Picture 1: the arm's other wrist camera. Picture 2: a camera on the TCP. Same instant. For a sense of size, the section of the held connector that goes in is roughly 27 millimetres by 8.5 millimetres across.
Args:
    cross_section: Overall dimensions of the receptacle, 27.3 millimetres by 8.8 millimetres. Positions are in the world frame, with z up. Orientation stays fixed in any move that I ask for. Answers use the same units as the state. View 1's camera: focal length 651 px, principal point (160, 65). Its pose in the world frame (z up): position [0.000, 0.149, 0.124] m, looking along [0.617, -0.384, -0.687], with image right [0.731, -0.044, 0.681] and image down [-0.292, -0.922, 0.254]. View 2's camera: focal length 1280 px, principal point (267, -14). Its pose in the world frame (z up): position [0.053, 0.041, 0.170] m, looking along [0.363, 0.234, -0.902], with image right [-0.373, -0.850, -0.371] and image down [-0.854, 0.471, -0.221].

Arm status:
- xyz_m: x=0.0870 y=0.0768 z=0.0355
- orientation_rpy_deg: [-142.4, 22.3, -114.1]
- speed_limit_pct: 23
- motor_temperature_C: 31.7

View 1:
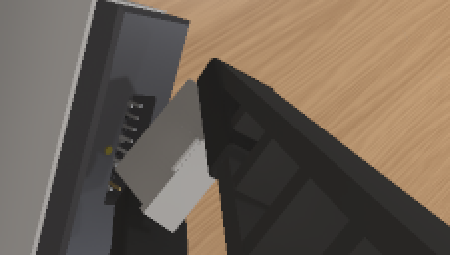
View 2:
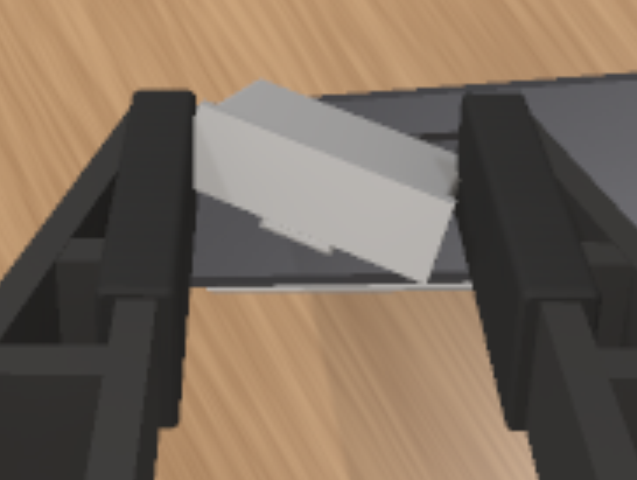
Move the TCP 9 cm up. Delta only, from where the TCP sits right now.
x=0.0000 y=0.0000 z=0.0900
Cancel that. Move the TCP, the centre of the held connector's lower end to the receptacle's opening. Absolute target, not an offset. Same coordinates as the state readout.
x=0.0824 y=0.0713 z=0.0285
